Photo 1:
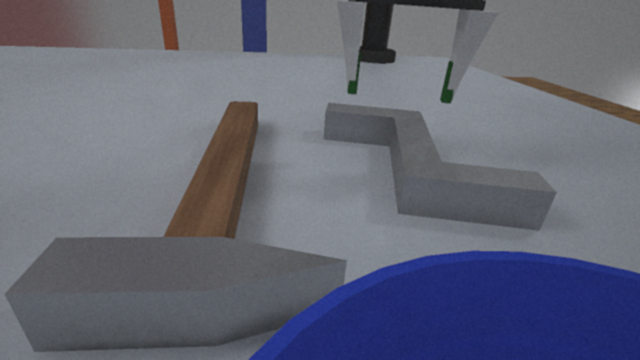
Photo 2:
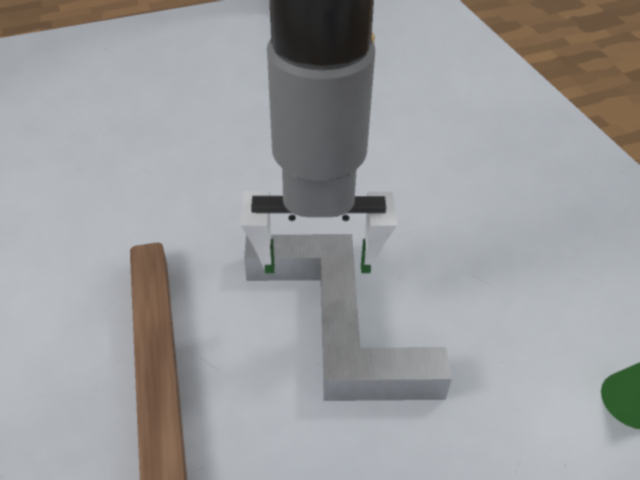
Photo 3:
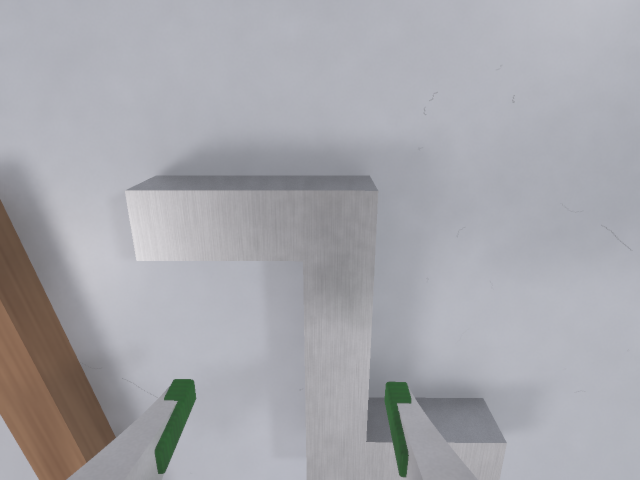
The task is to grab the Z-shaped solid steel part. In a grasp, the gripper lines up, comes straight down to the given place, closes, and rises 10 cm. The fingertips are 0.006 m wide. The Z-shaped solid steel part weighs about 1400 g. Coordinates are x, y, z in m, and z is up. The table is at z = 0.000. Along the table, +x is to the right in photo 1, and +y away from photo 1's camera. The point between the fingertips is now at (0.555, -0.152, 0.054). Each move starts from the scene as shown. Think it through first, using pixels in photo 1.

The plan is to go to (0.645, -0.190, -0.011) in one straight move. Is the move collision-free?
Path of the gripper's tip: (398, 97) to (512, 204)
Height above the table: 0.054 m to -0.011 m
After 0.049 m, a finger hits the Z-shaped solid steel part at (398, 138).
Answer: No.

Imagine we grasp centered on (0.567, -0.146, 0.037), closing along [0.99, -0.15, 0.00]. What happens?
Open fingertips: (367, 114) and (447, 122)
Their height above the table: 0.037 m
Way in: clear.
Between the pads: nothing. They close 0.009 m short of it.
Answer: The fingers miss it, and close on air.

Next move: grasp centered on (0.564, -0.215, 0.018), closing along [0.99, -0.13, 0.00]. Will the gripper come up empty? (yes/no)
Open fingertips: (371, 175) and (470, 186)
Their height above the table: 0.018 m
Way in: a finger hits the Z-shaped solid steel part at (486, 177).
Answer: yes

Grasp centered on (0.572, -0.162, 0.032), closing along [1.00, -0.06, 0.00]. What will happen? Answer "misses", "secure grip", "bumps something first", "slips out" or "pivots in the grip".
Open fingertips: (376, 127) and (459, 134)
Their height above the table: 0.032 m
Way in: clear.
Between the pads: nothing. They close 0.005 m short of it.
Answer: misses
